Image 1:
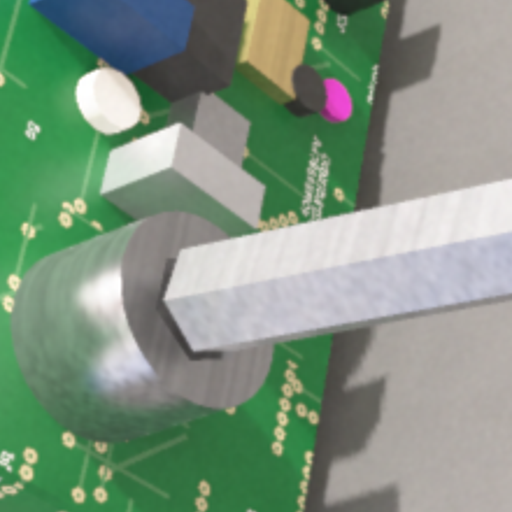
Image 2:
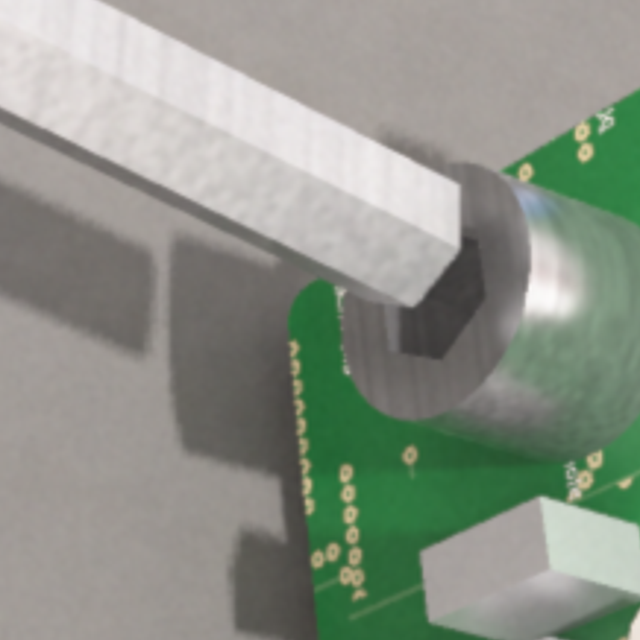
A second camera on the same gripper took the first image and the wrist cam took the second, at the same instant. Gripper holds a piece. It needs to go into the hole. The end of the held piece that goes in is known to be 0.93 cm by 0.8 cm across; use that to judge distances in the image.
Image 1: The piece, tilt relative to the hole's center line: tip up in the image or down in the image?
up
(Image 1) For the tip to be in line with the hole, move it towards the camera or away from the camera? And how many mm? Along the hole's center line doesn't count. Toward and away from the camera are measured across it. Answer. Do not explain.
2.4 mm away
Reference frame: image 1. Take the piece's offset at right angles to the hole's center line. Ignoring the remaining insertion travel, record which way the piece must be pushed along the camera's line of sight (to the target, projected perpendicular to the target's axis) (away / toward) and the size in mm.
Away, 2.4 mm
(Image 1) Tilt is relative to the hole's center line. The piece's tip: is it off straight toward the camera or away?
Away, by 5.5°.
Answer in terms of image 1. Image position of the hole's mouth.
(200, 309)
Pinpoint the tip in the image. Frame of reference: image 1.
(204, 301)
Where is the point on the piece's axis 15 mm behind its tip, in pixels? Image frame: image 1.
(344, 274)
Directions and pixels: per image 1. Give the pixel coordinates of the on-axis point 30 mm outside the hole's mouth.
(493, 206)
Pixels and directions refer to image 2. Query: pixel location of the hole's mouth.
(432, 290)
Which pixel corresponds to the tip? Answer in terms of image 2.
(419, 246)
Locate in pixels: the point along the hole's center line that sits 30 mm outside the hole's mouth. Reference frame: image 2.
(43, 159)
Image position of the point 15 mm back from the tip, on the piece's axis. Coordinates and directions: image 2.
(228, 152)
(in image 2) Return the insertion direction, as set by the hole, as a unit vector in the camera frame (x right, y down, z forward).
[0.85, 0.27, 0.46]
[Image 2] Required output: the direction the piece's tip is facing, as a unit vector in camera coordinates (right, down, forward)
[0.84, 0.38, 0.38]
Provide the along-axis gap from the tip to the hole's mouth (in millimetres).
2.8
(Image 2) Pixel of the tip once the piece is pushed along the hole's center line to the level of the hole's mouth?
(453, 258)
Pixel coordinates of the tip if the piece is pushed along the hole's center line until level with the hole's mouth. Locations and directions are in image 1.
(178, 310)
